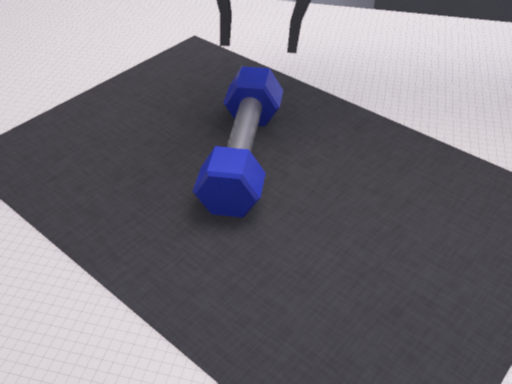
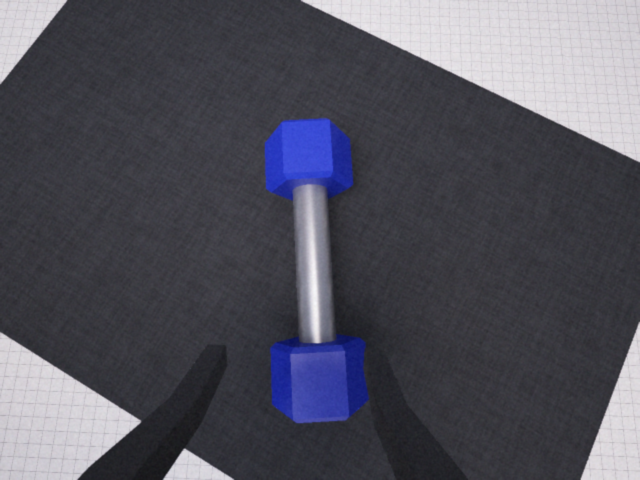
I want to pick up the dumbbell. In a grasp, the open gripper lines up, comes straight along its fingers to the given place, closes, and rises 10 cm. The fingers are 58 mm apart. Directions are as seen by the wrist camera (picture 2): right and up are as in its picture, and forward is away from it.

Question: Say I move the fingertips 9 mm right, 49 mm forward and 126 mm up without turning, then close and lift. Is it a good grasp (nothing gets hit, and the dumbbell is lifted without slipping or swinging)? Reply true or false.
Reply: false

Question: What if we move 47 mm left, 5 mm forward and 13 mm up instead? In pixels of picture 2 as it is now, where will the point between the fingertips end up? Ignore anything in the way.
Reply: (189, 324)

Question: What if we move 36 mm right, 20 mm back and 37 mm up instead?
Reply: (391, 273)

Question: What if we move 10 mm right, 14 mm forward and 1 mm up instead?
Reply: (318, 345)

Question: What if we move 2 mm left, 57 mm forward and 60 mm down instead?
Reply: (298, 421)

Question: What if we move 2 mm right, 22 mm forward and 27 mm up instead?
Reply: (301, 285)

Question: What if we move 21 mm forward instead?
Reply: (298, 341)

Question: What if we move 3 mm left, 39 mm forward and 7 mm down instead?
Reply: (295, 342)
